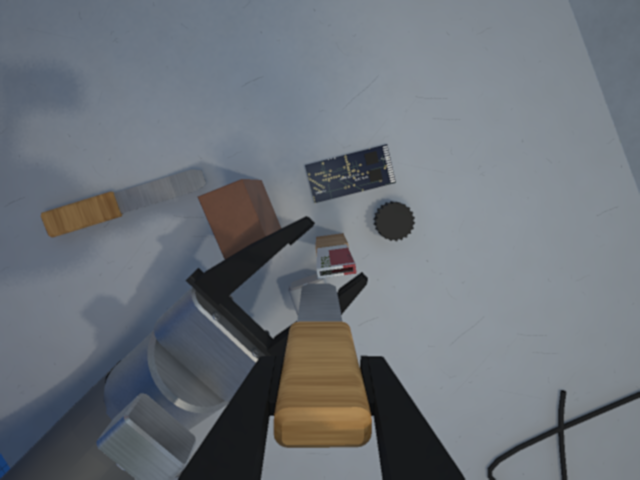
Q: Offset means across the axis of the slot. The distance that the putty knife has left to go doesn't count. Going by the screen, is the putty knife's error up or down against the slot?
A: The error is down on the screen.
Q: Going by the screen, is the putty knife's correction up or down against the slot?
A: The correction is up on the screen.
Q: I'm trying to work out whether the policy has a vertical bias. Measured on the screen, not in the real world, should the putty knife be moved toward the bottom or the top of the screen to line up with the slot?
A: Top
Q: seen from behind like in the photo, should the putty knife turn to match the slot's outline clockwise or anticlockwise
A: anticlockwise
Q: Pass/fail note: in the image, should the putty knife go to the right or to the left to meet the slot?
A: To the right
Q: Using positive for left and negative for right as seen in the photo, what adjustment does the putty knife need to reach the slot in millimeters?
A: -9.5 mm
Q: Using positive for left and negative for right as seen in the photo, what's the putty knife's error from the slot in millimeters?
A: +9.5 mm
